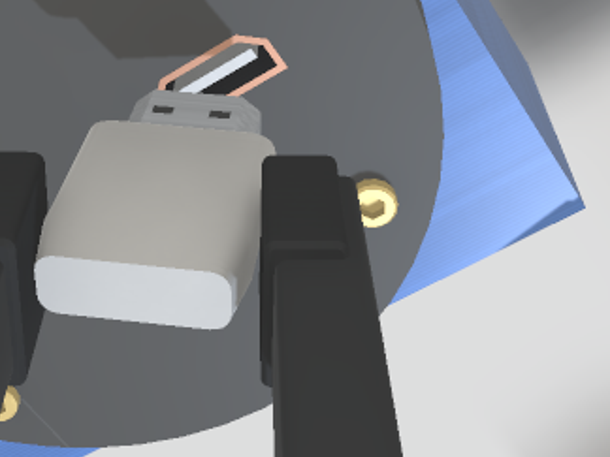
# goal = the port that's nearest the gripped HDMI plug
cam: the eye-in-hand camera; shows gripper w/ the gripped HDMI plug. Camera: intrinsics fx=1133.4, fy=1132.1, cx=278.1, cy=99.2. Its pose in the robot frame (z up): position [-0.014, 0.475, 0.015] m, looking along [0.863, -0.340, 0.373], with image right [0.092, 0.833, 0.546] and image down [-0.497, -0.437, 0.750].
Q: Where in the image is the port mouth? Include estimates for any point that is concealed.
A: (213, 79)
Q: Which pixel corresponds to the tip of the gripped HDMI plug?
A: (199, 109)
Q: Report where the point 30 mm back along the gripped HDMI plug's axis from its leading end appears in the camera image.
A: (135, 285)
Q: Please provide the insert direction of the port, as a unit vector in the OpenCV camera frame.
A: [0.02, -0.46, 0.89]
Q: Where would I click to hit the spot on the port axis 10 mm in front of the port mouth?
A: (207, 119)
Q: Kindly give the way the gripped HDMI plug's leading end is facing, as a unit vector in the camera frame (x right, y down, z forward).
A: [0.13, -0.51, 0.85]
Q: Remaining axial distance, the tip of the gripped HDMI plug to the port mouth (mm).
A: 6.9 mm
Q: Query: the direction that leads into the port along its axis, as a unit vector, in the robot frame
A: [1.00, -0.08, 0.00]
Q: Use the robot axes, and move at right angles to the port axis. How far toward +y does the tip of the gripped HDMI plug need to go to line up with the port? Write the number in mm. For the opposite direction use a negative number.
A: 1.1
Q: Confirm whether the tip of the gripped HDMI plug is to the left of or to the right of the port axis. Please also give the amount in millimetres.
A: Left, 1.1 mm
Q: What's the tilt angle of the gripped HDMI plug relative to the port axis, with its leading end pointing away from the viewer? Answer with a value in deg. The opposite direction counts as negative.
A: -5
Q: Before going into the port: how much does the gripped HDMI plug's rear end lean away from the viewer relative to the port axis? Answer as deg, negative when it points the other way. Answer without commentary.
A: 5
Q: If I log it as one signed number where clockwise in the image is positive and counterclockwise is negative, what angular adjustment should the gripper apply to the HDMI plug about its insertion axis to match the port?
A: -35°
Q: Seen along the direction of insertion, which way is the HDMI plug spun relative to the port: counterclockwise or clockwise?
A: It's spun clockwise.
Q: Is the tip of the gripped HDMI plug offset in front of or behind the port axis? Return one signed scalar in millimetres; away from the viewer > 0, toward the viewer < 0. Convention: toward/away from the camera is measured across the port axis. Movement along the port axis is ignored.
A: 0.5
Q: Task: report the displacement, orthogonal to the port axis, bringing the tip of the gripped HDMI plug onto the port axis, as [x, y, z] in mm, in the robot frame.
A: [0.1, 1.1, 0.3]
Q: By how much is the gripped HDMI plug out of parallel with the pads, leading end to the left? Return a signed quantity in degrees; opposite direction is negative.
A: -9
